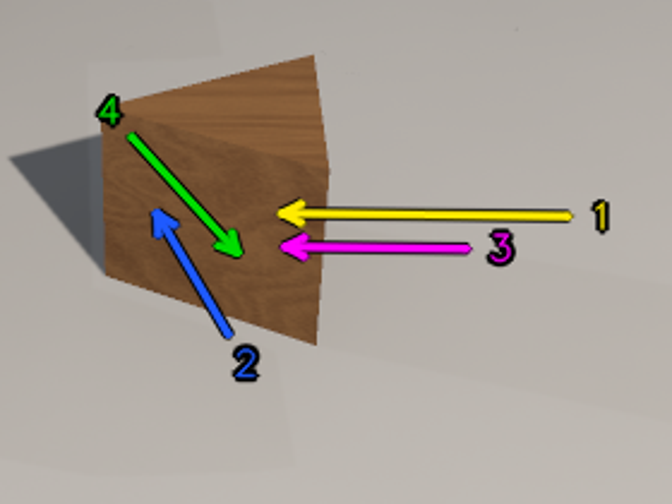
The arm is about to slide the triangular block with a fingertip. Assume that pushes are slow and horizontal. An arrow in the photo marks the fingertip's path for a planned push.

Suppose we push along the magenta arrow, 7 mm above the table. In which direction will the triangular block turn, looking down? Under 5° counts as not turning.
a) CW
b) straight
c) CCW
b
